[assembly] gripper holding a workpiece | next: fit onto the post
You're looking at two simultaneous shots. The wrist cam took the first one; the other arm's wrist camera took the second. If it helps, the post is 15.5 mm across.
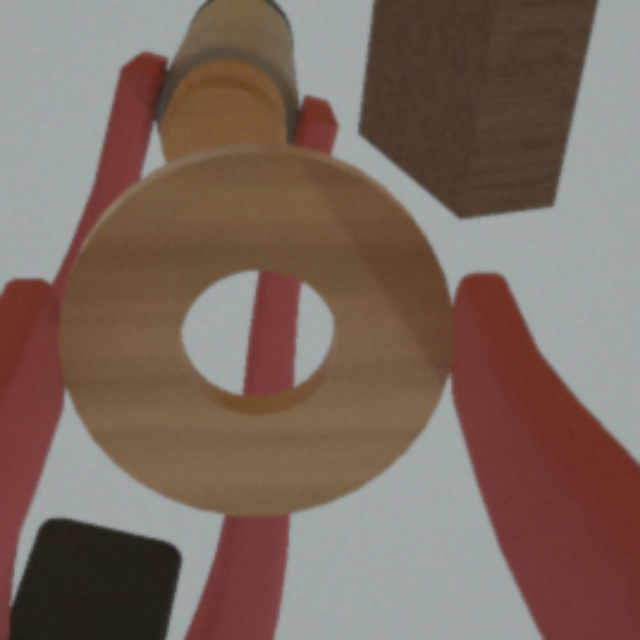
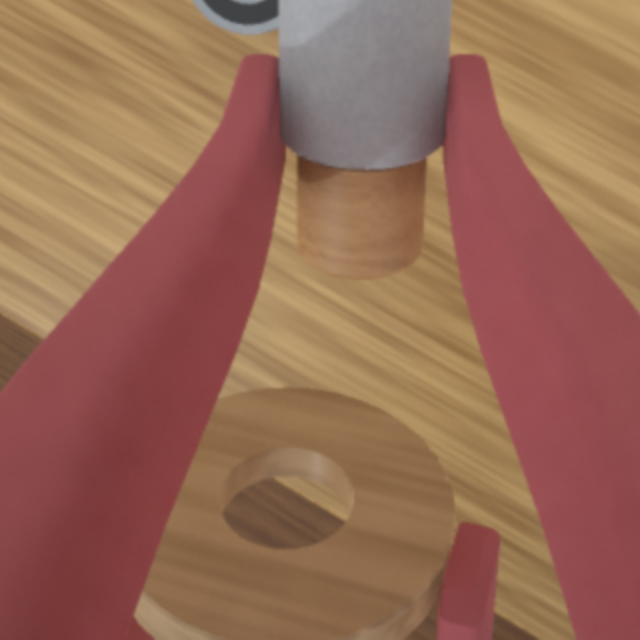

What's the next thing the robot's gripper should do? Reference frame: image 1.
Tilt the workpiece's tail end 2° left, pivoting on its leading end. Shift the workpiece 5.8 mm left and 13.7 mm closer to the camera. Then slide it straight on.
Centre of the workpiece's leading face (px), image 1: [257, 327]
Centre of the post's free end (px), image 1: [223, 141]
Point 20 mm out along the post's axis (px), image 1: [215, 183]
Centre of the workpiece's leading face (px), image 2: [287, 495]
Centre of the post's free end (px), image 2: [360, 251]
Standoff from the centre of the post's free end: 25.6 mm
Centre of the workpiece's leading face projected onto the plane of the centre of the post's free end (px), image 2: [286, 306]
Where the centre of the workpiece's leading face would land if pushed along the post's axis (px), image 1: [260, 251]
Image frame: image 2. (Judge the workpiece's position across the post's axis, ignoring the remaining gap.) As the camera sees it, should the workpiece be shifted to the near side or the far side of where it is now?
the far side
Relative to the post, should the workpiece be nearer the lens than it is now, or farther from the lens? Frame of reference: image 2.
Farther
